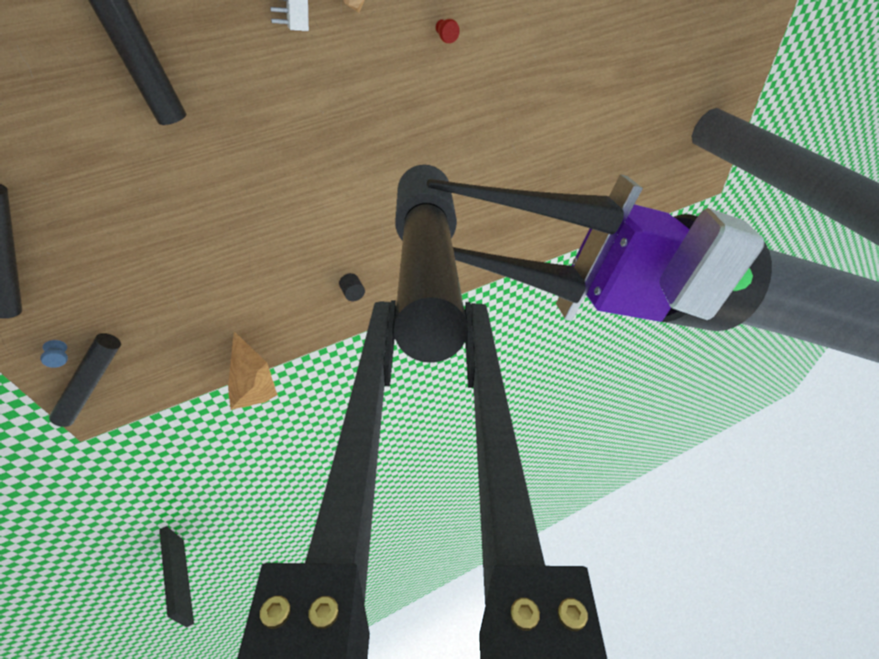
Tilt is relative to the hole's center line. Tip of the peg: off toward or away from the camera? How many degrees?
Away, 7°
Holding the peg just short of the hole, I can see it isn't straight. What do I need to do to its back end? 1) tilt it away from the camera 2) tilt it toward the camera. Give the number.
1
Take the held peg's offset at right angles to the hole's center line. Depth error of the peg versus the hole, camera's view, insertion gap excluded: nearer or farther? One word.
nearer
